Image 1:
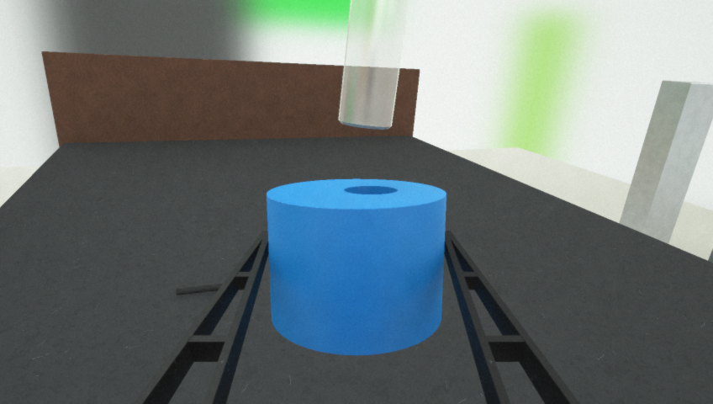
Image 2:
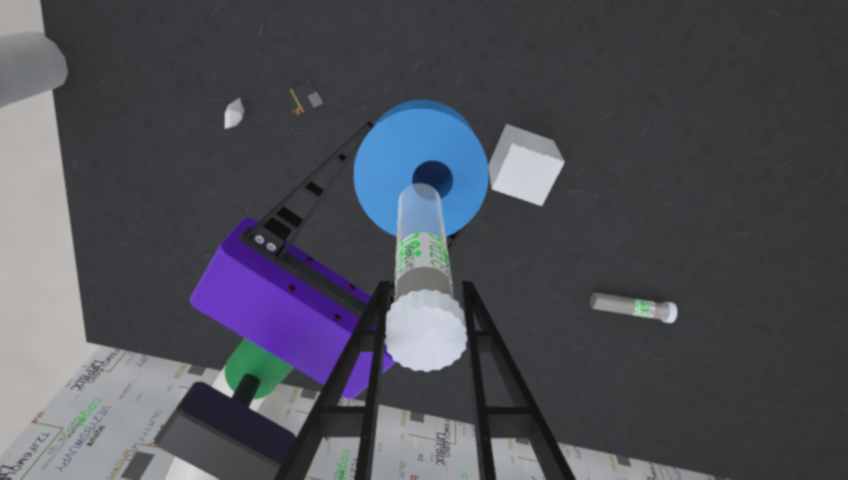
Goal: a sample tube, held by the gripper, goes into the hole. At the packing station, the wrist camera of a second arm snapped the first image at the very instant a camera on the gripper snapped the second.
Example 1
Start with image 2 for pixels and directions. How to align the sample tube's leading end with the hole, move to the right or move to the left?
right
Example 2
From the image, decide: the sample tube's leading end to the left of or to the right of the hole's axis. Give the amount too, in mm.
6 mm left
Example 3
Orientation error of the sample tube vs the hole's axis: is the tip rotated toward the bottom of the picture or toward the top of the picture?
up
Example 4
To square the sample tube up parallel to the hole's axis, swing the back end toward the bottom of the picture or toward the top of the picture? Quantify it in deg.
9 degrees up
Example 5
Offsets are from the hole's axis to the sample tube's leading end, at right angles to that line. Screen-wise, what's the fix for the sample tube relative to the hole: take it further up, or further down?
Take it further up on the screen.
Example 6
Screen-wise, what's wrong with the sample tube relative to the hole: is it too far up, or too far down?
It's too far down on the screen.
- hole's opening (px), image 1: [370, 189]
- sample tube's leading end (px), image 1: [364, 125]
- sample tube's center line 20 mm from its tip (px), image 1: [371, 66]
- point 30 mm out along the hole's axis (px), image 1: [371, 108]
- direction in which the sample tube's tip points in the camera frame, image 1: [-0.12, 0.95, 0.29]
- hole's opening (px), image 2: [432, 180]
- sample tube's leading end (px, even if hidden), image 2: [419, 202]
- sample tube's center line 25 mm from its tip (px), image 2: [420, 228]
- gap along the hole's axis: 24 mm
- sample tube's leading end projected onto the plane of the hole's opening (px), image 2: [420, 188]
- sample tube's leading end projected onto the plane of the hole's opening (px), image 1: [364, 192]
